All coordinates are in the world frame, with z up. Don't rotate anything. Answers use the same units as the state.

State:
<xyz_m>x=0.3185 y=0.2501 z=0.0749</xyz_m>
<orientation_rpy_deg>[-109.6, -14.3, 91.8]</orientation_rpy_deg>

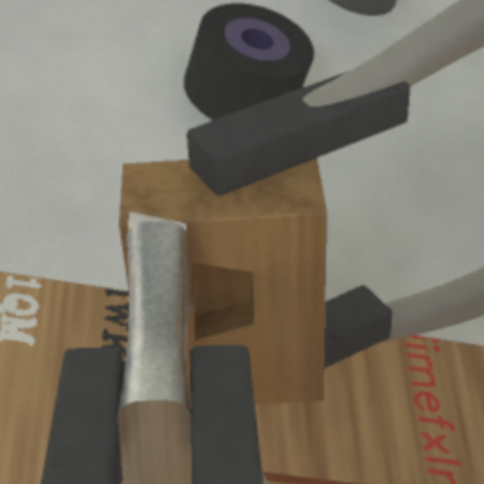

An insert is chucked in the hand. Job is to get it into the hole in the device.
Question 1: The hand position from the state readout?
x=0.3185 y=0.2501 z=0.0749
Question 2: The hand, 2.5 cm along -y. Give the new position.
x=0.3185 y=0.2251 z=0.0749
